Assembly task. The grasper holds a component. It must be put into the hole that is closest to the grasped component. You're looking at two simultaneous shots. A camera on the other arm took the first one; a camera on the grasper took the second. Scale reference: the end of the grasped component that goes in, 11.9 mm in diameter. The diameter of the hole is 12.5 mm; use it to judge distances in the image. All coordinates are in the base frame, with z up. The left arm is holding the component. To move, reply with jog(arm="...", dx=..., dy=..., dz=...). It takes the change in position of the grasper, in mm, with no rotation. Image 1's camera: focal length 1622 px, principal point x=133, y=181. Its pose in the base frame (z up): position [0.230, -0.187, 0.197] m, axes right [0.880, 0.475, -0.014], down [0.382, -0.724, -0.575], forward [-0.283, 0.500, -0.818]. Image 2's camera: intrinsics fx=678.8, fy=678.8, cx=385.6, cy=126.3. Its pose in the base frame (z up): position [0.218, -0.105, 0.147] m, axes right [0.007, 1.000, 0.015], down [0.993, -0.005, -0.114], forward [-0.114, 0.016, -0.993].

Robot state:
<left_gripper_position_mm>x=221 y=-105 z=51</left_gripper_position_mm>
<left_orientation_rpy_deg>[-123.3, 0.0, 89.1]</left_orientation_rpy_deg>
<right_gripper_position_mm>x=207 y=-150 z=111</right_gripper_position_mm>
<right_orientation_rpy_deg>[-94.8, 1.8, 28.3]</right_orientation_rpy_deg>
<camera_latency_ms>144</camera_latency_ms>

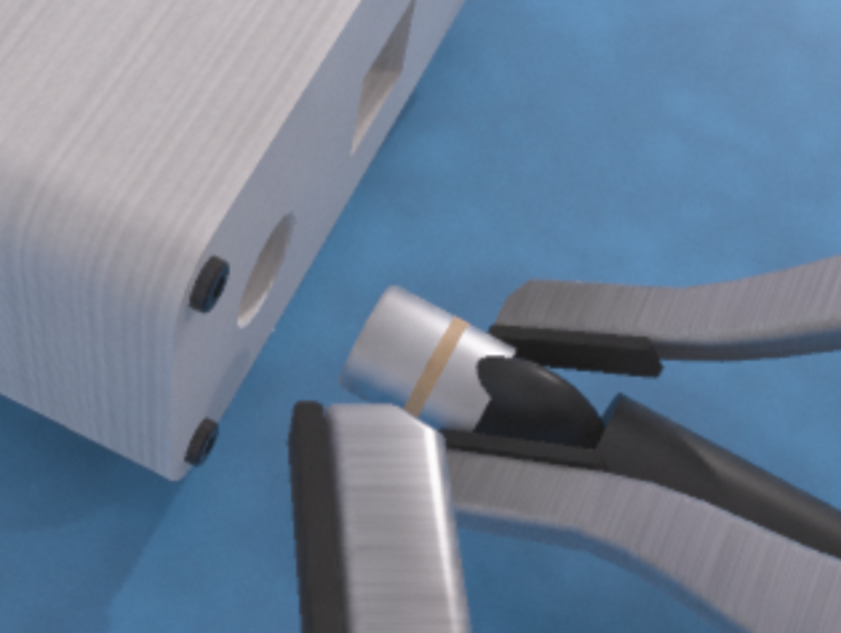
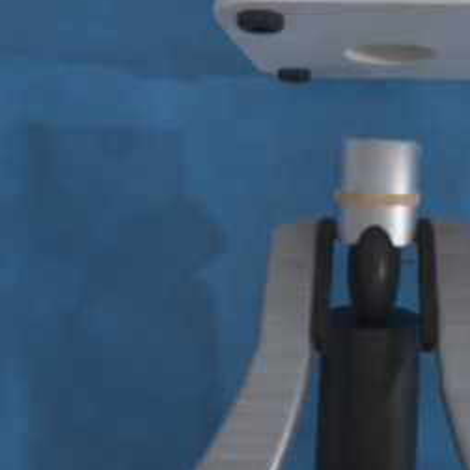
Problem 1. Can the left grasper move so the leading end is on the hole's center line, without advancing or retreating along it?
jog(arm="left", dx=0, dy=2, dz=1)
